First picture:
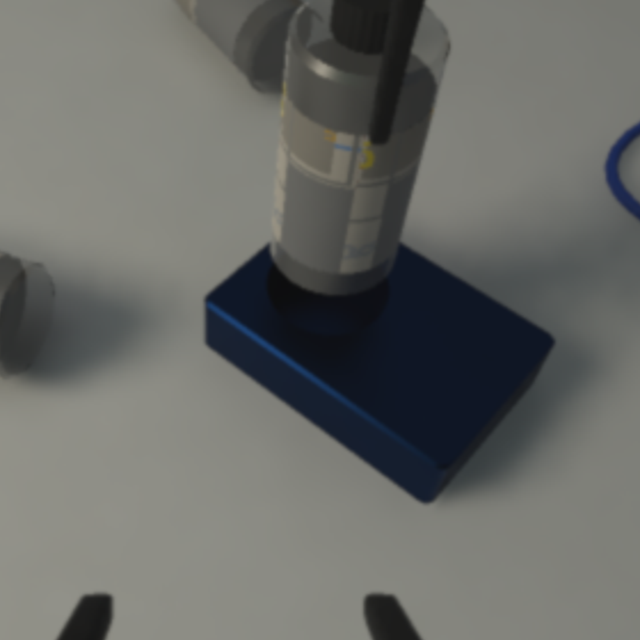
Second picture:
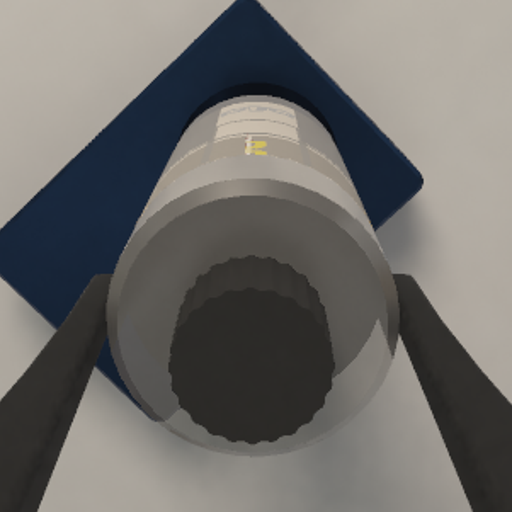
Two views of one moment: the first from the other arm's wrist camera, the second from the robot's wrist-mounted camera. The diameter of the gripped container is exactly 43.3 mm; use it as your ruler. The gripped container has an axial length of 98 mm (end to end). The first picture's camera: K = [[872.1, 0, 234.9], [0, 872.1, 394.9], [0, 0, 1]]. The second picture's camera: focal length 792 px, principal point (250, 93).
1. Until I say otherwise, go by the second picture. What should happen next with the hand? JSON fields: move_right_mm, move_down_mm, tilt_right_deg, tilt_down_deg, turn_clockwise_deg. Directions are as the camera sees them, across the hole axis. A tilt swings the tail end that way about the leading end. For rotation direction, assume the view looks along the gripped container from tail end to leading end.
{"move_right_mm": 0.3, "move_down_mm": 0.7, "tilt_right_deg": 1, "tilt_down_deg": 0, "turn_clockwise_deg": 0}

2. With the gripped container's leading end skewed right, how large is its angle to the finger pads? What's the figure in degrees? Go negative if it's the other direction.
1
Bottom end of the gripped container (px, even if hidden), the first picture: (332, 250)
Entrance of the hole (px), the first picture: (327, 285)
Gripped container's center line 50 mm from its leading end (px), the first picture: (351, 136)
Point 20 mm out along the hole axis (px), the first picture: (334, 248)
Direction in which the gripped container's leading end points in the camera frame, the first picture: [-0.02, 0.54, 0.84]
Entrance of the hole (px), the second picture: (257, 163)
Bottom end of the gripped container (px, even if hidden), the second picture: (256, 178)
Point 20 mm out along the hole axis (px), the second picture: (257, 182)
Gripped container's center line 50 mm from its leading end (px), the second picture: (254, 244)
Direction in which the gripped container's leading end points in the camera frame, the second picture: [0.01, -0.14, 0.99]
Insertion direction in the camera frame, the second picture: [0.00, -0.14, 0.99]
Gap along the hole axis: 19 mm
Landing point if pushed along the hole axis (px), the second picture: (256, 161)
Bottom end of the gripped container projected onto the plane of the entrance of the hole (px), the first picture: (326, 286)
